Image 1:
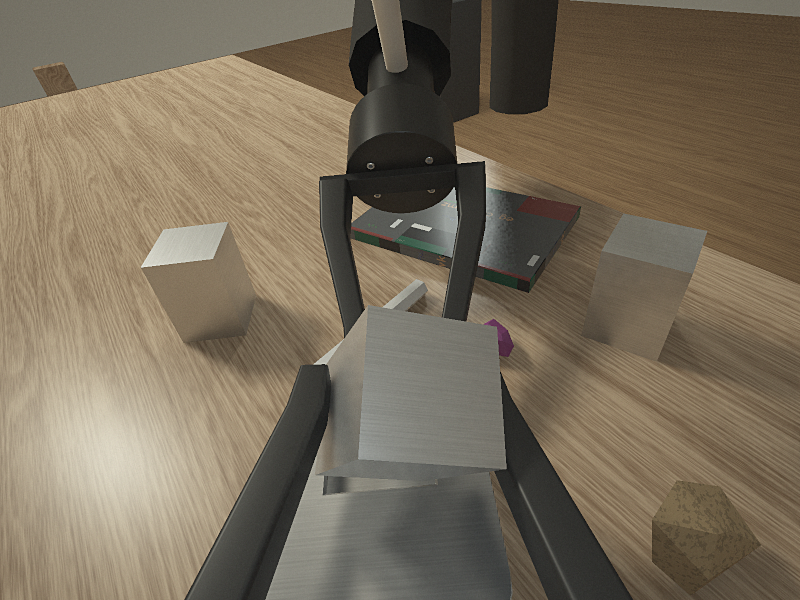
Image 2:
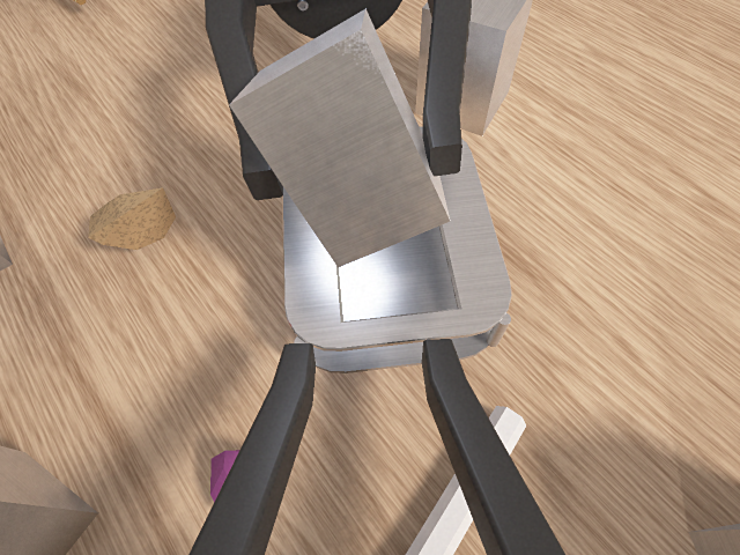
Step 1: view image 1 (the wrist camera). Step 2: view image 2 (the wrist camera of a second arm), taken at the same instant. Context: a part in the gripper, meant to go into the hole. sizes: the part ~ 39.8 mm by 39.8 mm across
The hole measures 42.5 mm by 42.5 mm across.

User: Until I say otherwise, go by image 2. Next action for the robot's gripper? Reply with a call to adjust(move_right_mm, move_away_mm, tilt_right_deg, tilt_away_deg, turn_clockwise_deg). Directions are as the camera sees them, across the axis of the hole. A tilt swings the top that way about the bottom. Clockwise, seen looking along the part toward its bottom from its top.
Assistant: adjust(1.1, -6.6, 26, -23, -1)
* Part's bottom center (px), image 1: [373, 421]
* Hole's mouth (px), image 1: [379, 439]
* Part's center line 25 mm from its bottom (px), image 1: [394, 409]
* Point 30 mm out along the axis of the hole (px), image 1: [370, 394]
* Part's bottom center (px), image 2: [391, 215]
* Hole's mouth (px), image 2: [393, 264]
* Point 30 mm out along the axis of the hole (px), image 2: [394, 217]
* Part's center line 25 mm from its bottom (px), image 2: [358, 154]
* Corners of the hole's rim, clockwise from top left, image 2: [335, 226], [437, 215], [458, 307], [343, 320]
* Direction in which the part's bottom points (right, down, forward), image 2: [0.46, 0.73, 0.52]
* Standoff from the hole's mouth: 22 mm
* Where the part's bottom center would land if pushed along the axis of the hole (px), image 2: [390, 250]
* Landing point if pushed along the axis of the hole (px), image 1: [380, 453]
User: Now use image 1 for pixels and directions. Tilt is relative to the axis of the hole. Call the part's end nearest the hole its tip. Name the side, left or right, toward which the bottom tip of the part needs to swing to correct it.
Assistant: right
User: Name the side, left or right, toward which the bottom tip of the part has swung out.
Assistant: left
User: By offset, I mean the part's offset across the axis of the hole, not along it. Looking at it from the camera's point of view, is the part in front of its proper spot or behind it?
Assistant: front
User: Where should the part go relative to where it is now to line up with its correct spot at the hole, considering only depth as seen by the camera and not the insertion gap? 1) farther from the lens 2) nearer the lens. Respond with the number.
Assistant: 1
